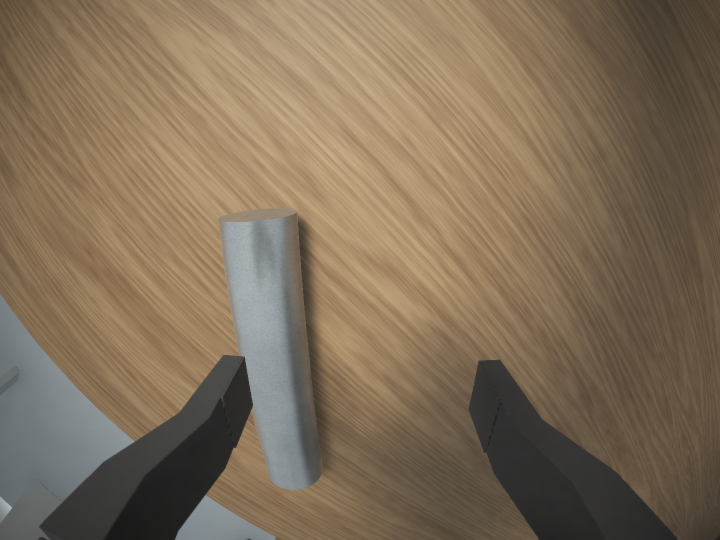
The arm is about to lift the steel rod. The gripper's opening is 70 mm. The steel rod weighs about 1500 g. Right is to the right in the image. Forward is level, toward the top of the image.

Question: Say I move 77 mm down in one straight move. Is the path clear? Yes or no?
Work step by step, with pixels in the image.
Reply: Path of the gripper's tip: (361, 387) to (362, 293)
Height above the table: 92 mm to 15 mm
After 57 mm, a finger hits the steel rod at (271, 326).
Answer: No

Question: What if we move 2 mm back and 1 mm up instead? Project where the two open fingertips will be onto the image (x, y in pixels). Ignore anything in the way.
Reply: (249, 388) and (473, 392)
